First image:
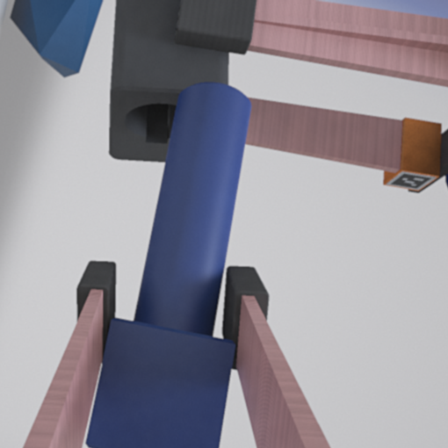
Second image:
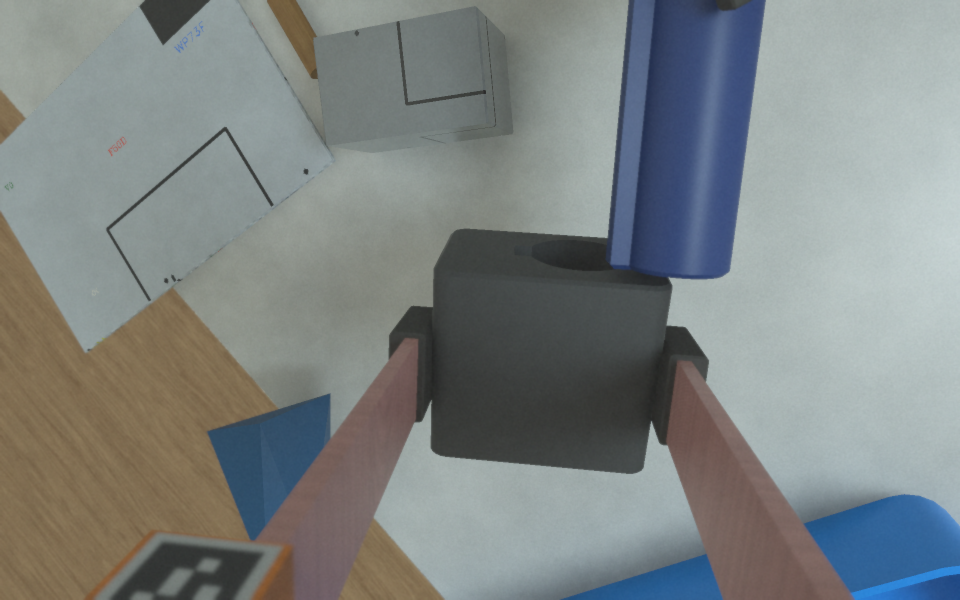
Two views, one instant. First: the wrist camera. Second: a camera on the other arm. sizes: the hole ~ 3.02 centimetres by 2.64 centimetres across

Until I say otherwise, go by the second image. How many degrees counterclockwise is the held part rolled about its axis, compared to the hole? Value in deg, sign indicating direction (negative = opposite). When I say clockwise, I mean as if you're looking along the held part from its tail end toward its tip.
5

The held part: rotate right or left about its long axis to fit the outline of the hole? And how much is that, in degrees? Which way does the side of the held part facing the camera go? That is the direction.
5° left

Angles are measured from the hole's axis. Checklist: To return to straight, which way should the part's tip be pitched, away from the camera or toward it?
The tip should be pitched 8° away from the camera.

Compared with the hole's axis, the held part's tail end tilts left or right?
left

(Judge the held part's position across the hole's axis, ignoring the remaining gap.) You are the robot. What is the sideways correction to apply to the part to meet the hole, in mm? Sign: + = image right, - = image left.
-23.3 mm

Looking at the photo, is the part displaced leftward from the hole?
No

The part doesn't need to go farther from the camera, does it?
Yes, it does.

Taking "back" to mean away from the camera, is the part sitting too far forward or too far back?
too far forward
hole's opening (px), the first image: (160, 122)
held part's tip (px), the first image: (214, 100)
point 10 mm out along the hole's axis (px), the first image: (159, 147)
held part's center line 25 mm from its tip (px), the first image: (201, 170)
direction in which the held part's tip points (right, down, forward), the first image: [0.20, -0.95, 0.23]
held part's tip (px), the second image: (674, 270)
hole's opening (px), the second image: (579, 254)
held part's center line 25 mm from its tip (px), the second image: (687, 161)
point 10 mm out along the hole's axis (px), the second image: (583, 216)
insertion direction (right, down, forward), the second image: [-0.04, 0.93, 0.37]
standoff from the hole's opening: 2.6 mm
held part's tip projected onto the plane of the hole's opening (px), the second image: (673, 280)
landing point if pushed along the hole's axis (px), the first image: (215, 93)

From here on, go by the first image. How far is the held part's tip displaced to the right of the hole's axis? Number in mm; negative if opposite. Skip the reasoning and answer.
18.5
